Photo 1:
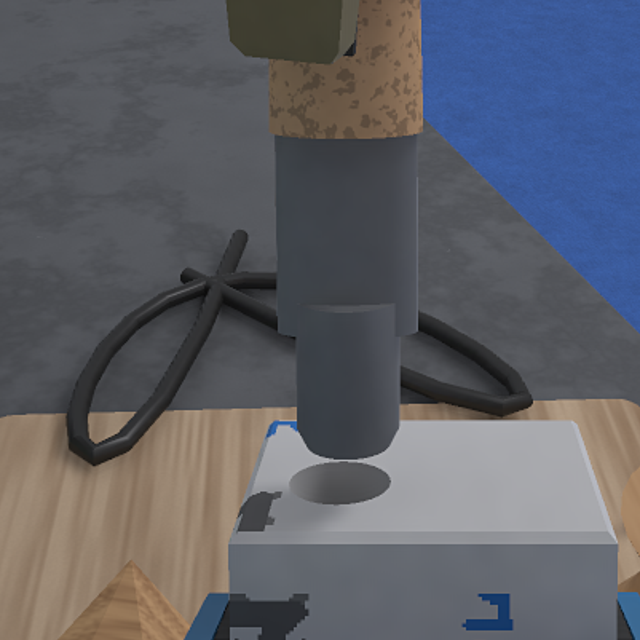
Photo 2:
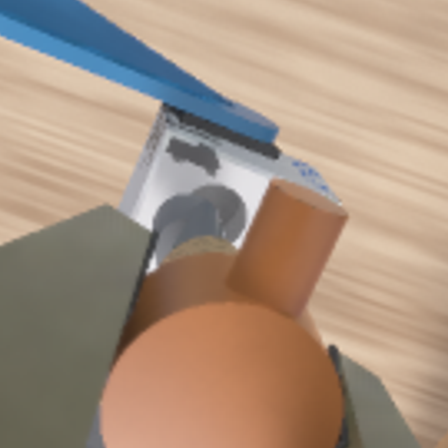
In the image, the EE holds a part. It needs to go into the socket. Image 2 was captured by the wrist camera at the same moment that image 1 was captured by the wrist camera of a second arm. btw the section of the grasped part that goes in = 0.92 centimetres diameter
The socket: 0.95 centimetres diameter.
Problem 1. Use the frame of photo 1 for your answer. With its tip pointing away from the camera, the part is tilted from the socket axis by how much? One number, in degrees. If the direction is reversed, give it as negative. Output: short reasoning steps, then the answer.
Tip at [348, 442]
30 mm back along its center line: [345, 109]
If it were straight, that would be at [345, 109]
The difference has a component of 0.0 px farther from the camera
At about 1.32 px/mm, that's 0.0 / 1.32 = 0.0 mm
Its rear end leans asin(0.0 / 30) = 0° that way
Answer: 0
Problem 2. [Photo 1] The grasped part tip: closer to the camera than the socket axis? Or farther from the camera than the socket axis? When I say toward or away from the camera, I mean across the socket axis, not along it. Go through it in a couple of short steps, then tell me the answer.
Photo 1: tip at [348, 442], socket at [340, 482]
Photo 2: tip at [185, 223], socket at [213, 216]
Let g be the gap along the axis, d the offset away from photo 1's camera, and s the offset to the right in photo 1
s ≈ 0.8 mm
In photo 1 it looks 3.3 mm out along the axis: 0.91 g + 0.4 d = 3.3
In photo 2 it looks -3.9 mm across the axis (right is positive): 0.82 d - 0.58 s = -3.9
Solving: g = 5.5 mm, d = -4.2 mm
Answer: closer
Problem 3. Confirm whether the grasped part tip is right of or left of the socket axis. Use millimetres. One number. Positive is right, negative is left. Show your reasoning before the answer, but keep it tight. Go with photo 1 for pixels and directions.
Tip at [348, 442], socket at [340, 482]
Gap along the axis ≈ 5.5 mm
Pushed straight in, it lands at [349, 501]
Its miss has a component of 9.0 px right
Scale that way ≈ 10.96 px/mm
Offset = 9.0 / 10.96 = 0.8 mm
Answer: 0.8
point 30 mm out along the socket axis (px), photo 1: [337, 163]
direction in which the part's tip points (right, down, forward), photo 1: [0.00, 0.99, 0.11]
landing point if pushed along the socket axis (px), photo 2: [183, 212]
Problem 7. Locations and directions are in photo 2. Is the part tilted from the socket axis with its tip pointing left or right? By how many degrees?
0 degrees
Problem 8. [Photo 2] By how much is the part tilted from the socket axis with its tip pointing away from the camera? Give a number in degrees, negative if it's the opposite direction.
0
